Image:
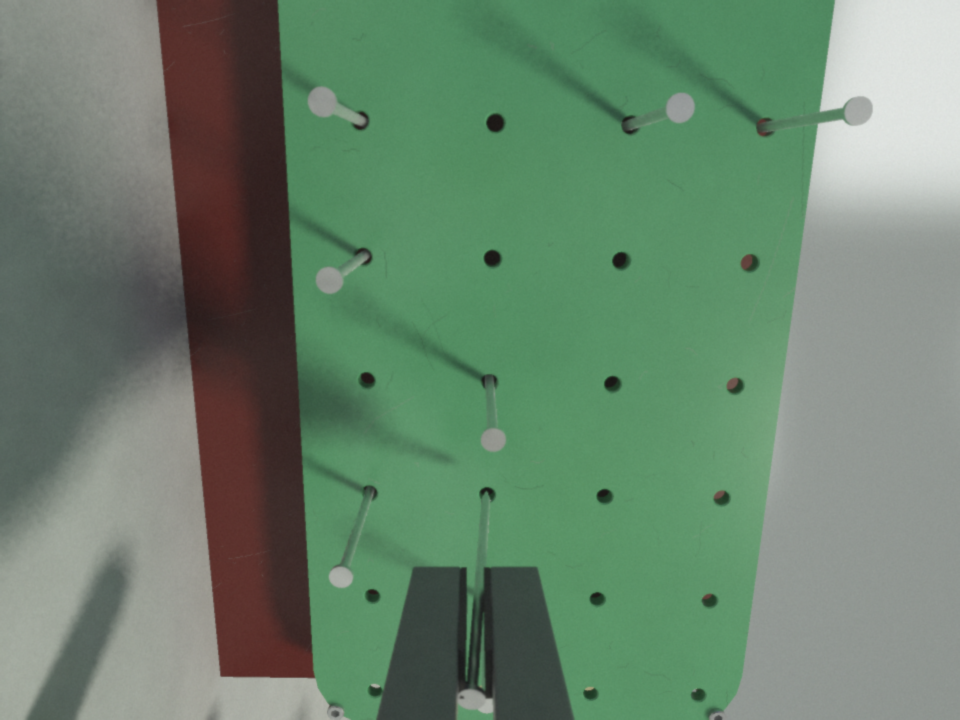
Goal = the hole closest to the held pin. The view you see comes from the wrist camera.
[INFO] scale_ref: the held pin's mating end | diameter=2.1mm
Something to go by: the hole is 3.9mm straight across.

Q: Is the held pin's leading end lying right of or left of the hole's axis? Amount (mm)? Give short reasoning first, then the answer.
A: Tip at [486, 492], hole at [486, 494]
Gap along the axis ≈ 7.8 mm
Pushed straight in, it lands at [485, 477]
Its miss has a component of 0.4 px left
Scale that way ≈ 4.1 px/mm
Offset = 0.4 / 4.1 = 0.1 mm
=> Left, 0.1 mm

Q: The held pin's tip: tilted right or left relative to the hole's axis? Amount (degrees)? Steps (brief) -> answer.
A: Tip at [486, 492]
50 mm back along its center line: [473, 672]
If it were straight, that would be at [491, 630]
The difference has a component of 19.7 px left
At about 6.13 px/mm, that's 19.7 / 6.13 = 3.2 mm
Its back end leans asin(3.2 / 50) = 4° that way, so its tip points right
=> Right, 4°

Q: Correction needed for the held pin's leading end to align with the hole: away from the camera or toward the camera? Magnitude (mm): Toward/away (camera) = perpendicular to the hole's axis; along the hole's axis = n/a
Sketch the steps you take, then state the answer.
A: Tip at [486, 492], hole at [486, 494]
Gap along the axis ≈ 7.8 mm
Pushed straight in, it lands at [485, 477]
Its miss has a component of 17.2 px toward the camera
Scale that way ≈ 3.77 px/mm
Offset = 17.2 / 3.77 = 4.6 mm
=> Away, 4.6 mm

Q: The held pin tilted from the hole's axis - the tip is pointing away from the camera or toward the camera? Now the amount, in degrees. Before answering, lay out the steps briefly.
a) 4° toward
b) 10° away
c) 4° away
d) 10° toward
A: Tip at [486, 492]
50 mm back along its center line: [473, 672]
If it were straight, that would be at [491, 630]
The difference has a component of 44.1 px away from the camera
At about 5.25 px/mm, that's 44.1 / 5.25 = 8.4 mm
Its back end leans asin(8.4 / 50) = 10° that way, so its tip points toward the camera
=> d
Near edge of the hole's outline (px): [486, 487]
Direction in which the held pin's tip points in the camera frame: [0.06, -0.42, 0.91]
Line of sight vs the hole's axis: 26°
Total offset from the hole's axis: 4.6 mm
